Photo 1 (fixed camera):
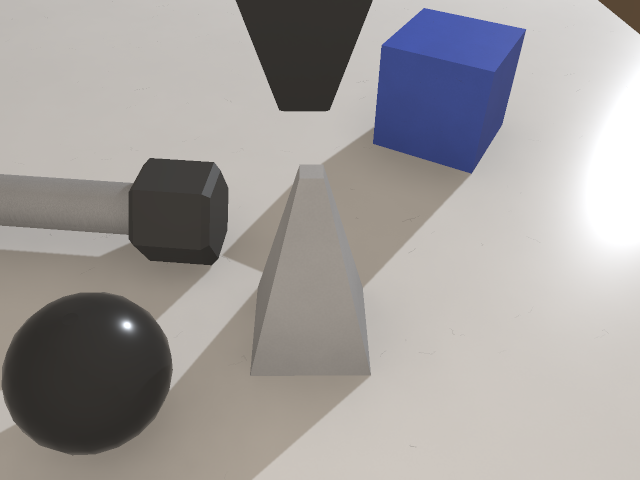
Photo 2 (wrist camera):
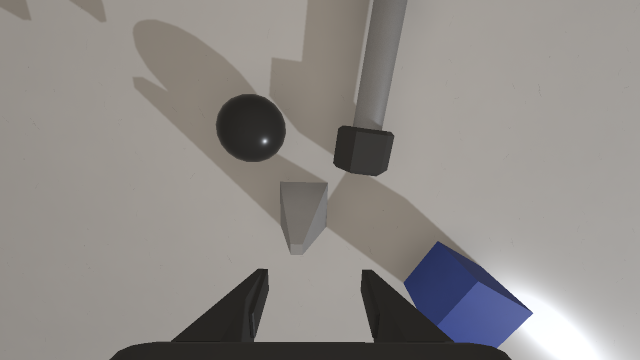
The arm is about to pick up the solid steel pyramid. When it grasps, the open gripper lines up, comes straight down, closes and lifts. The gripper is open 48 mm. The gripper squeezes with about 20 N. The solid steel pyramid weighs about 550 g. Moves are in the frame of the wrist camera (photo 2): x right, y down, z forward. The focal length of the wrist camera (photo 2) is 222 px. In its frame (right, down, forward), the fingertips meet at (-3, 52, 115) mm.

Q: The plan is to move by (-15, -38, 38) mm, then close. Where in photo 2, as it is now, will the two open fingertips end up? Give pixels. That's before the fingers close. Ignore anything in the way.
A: (259, 198) and (328, 199)

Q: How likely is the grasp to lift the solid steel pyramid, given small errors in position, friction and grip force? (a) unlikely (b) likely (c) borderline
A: a
